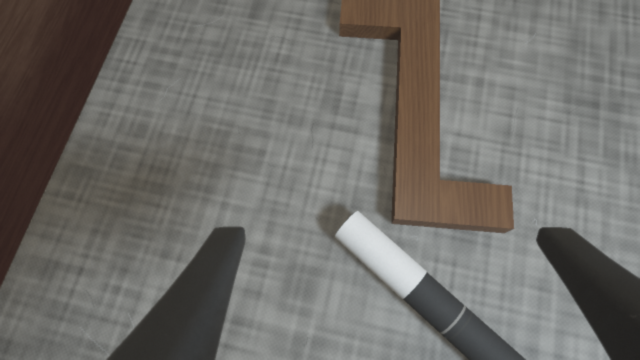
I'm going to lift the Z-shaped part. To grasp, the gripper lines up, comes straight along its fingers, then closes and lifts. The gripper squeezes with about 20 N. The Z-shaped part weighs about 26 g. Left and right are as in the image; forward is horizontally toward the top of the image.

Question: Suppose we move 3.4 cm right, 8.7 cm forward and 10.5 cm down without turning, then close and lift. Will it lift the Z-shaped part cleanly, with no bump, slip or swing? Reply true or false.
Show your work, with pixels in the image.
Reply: Open fingertips: [360, 105] and [479, 104]
Their height above the table: 0.7 cm
Way in: clear.
The fingers overlap it by 0.8 cm from their tips.
Width at the pads: 2.0 cm
Once gripped, the pads press on it about 5° from head-on.
Weight: about 26 g
Center of mass: [417, 103]
The pads can hold that.
Answer: true

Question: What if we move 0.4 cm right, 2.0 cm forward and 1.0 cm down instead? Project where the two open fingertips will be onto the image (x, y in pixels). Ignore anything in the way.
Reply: [272, 159] and [519, 158]

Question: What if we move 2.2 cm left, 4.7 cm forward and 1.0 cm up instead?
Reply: [148, 19] and [420, 16]

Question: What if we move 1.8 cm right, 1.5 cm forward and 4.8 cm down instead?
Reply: [329, 215] and [513, 216]

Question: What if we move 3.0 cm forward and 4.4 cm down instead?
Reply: [276, 170] and [458, 170]

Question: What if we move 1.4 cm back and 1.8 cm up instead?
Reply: [218, 301] and [606, 303]

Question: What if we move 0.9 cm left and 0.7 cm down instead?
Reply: [209, 240] and [479, 241]

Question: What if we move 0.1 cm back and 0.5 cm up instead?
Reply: [240, 235] and [549, 236]
